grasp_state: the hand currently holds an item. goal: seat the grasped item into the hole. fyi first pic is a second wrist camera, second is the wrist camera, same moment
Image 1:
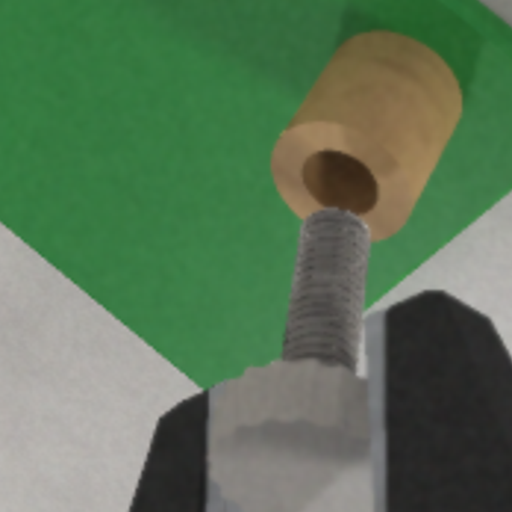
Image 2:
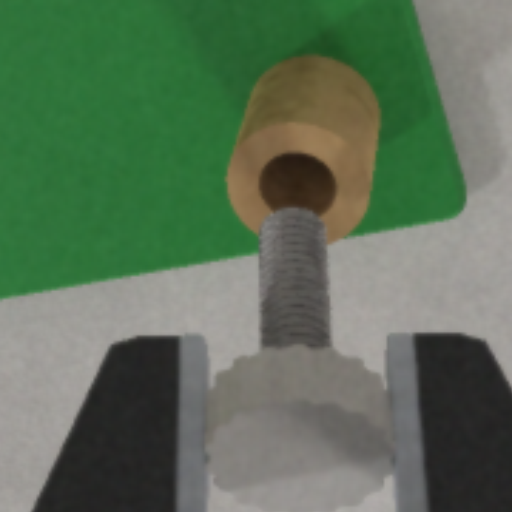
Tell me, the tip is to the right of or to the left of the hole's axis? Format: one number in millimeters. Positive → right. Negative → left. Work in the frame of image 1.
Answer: 1.7
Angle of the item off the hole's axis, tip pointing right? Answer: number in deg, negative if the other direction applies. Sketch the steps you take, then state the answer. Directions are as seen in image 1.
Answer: Tip at (335, 230)
20 mm back along its center line: (309, 437)
If it were straight, that would be at (238, 402)
The difference has a component of 80.0 px right
At about 13.75 px/mm, that's 80.0 / 13.75 = 5.8 mm
Its back end leans asin(5.8 / 20) = 17° that way, so its tip points left
Answer: -17
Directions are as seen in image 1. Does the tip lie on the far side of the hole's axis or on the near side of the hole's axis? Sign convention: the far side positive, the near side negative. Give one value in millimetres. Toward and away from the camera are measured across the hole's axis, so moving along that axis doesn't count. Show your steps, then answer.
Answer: Image 1: tip at (335, 230), hole at (340, 183)
Image 2: tip at (292, 229), hole at (297, 186)
Let g be the gap along the axis, d the offset away from image 1's camera, and s the offset to the right in image 1
s ≈ 1.7 mm
In image 1 it looks 3.6 mm out along the axis: 0.71 g + 0.71 d - 0.01 s = 3.6
In image 2 it looks 0.4 mm across the axis (right is positive): -0.77 d + 0.64 s = 0.4
Solving: g = 4.2 mm, d = 0.9 mm
Answer: 0.9
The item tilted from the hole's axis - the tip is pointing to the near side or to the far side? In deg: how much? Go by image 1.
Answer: 0 deg
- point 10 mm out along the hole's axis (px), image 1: (295, 259)
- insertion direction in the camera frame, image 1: [0.44, -0.51, 0.74]
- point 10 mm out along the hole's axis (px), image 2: (284, 247)
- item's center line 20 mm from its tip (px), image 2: (298, 421)
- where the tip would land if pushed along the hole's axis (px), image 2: (298, 205)
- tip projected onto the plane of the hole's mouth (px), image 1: (353, 199)
